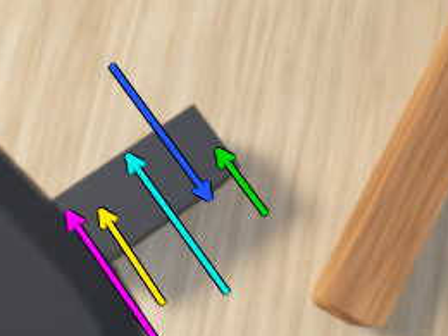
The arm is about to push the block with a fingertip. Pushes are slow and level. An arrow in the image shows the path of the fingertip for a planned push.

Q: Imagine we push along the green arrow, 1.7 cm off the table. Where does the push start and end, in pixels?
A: From [265, 213] to [218, 150]

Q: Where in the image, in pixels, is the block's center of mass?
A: [141, 192]

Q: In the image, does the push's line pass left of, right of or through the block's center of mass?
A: Right of it

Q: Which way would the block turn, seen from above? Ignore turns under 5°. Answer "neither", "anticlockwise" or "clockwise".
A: anticlockwise
